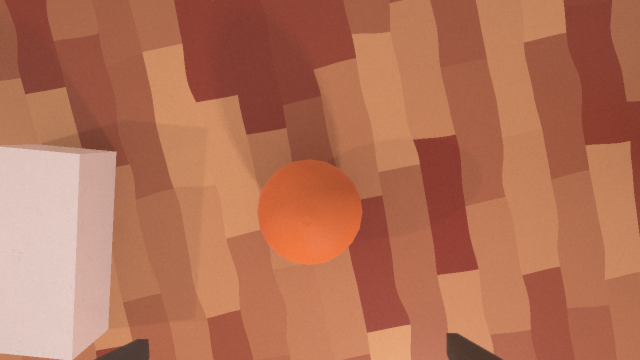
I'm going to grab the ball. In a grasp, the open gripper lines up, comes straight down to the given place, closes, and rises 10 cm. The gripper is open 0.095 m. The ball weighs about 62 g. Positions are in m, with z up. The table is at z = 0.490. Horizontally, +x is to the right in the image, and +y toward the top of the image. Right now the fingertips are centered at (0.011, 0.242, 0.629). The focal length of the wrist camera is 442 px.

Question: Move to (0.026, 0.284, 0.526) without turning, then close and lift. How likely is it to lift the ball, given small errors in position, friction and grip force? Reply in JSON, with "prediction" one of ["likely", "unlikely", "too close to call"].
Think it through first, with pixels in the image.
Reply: Open fingertips: (251, 185) and (427, 179)
Their height above the table: 0.036 m
Way in: clear.
The fingers overlap it by 0.019 m from their tips.
They meet a corner or a slope.
That's too steep for friction to hold.
Answer: {"prediction": "unlikely"}
